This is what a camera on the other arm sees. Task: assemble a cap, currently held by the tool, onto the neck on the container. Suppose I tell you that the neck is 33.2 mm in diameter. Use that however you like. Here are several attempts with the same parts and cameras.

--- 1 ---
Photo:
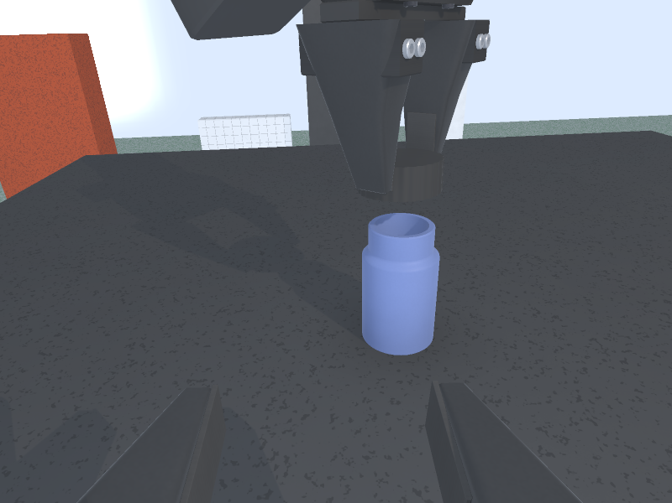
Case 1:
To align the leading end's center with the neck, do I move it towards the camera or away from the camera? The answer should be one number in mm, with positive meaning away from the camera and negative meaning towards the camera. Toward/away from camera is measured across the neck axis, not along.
5
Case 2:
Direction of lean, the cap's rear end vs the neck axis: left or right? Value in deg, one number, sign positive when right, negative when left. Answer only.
-1
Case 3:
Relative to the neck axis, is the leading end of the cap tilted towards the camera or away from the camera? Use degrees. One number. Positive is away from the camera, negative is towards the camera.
-2
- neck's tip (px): (401, 224)
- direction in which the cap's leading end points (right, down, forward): [0.04, 0.91, 0.41]

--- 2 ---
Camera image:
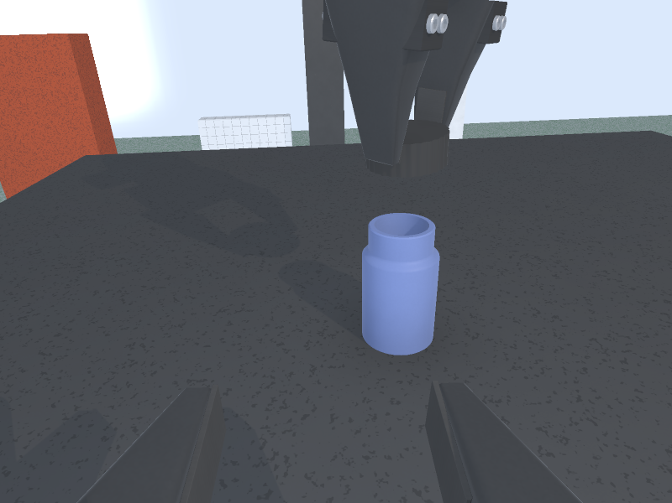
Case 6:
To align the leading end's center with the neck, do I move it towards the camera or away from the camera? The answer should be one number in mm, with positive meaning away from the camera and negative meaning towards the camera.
-8
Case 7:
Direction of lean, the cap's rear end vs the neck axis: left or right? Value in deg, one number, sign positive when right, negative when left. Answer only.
-3
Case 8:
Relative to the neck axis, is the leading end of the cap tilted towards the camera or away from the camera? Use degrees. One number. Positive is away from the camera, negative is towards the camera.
5
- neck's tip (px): (401, 224)
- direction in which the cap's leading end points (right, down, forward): [0.09, 0.85, 0.51]
